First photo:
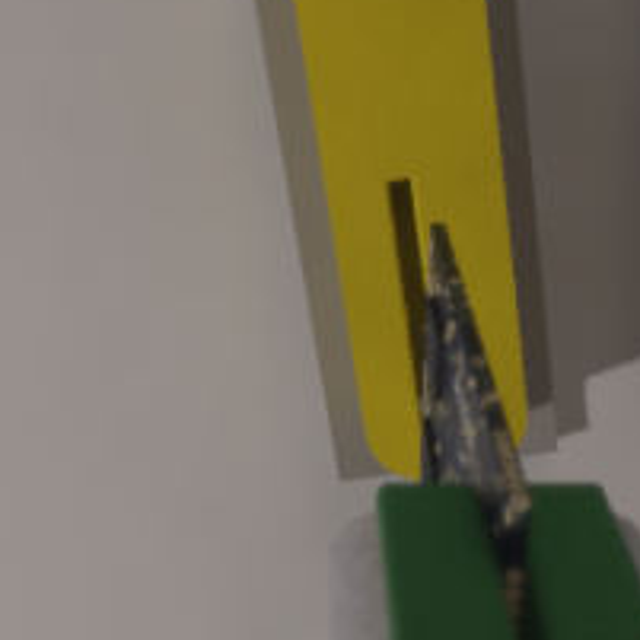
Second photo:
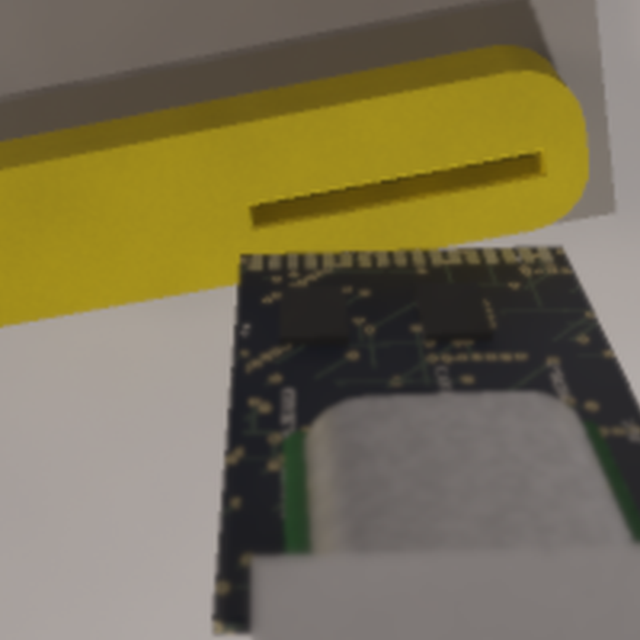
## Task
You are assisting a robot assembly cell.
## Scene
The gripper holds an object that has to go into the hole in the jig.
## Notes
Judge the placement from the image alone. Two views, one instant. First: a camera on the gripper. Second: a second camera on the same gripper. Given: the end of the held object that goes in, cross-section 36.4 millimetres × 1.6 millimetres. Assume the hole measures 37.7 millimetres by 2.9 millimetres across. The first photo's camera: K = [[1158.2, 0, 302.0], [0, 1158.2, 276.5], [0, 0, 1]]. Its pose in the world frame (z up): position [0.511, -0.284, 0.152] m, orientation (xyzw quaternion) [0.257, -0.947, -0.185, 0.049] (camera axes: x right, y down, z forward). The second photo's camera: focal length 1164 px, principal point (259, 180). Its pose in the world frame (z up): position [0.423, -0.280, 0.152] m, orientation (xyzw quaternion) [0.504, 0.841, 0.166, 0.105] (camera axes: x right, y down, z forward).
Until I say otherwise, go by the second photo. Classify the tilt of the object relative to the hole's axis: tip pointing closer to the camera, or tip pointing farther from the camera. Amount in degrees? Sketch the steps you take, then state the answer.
Tip at (400, 255)
20 mm back along its center line: (418, 349)
If it were straight, that would be at (421, 347)
The difference has a component of 1.6 px farther from the camera
At about 8.88 px/mm, that's 1.6 / 8.88 = 0.2 mm
Its rear end leans asin(0.2 / 20) = 1° that way, so its tip points closer to the camera
Answer: 1° closer
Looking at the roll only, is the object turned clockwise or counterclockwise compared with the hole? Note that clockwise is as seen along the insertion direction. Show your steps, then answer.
Across its tip, its midline runs from (240, 259) to (561, 251)
Matched to the hole, that would run from (243, 282) to (561, 227)
So it's rolled about 9° clockwise
Answer: clockwise
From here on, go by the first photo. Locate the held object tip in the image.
(430, 372)
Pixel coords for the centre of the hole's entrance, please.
(418, 318)
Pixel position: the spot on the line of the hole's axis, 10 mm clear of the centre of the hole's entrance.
(426, 351)
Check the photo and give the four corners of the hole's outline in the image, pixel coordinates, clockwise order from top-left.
(387, 182), (411, 179), (446, 442), (425, 445)
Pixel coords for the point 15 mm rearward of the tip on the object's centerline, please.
(443, 436)
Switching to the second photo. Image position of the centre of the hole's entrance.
(395, 190)
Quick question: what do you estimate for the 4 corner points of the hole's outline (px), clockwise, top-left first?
(248, 206), (541, 152), (544, 173), (253, 227)
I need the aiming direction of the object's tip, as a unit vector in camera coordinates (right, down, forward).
[0.02, -0.40, 0.92]
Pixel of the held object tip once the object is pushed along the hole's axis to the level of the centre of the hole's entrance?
(385, 192)
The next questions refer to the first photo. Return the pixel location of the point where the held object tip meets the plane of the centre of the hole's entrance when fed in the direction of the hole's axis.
(416, 309)
